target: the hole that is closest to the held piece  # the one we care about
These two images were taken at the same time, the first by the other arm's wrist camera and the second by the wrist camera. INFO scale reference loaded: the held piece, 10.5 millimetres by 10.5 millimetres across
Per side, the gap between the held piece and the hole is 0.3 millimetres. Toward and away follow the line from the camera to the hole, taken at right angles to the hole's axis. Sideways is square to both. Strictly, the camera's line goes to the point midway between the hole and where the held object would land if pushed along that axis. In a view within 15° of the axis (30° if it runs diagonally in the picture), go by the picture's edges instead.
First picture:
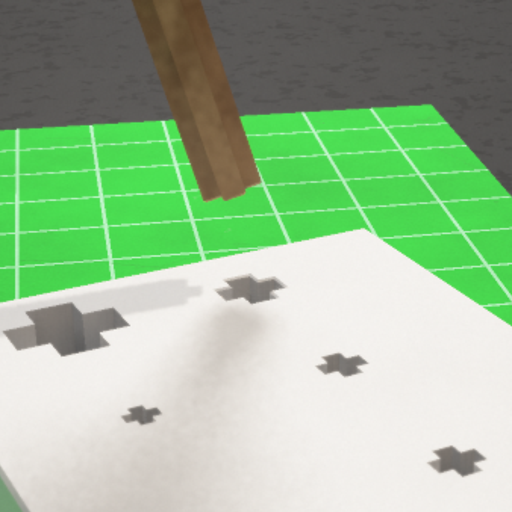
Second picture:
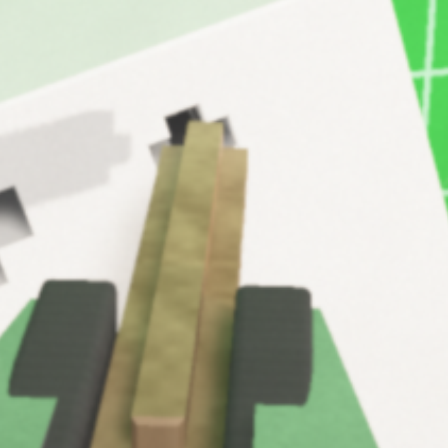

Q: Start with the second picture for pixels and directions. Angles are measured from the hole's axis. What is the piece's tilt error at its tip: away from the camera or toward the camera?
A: The tip is off by 12° away from the camera.

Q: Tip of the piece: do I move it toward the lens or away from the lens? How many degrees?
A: Toward the lens, 12°

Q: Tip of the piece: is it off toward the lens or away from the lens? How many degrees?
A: Away from the lens, 12°

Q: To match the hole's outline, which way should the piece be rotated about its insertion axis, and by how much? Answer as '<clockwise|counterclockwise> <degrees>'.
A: counterclockwise 18

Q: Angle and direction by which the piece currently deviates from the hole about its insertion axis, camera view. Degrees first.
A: 18° clockwise

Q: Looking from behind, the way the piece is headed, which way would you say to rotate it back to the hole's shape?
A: Counterclockwise.

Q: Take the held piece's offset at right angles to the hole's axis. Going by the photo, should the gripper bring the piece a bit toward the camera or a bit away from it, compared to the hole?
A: A bit away from the camera, 6.3 mm.

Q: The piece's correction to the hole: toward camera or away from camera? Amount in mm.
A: Away from camera, 6.3 mm.

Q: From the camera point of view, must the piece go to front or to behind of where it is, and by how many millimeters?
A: To behind, 6.3 mm

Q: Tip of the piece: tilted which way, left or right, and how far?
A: 12° to the right
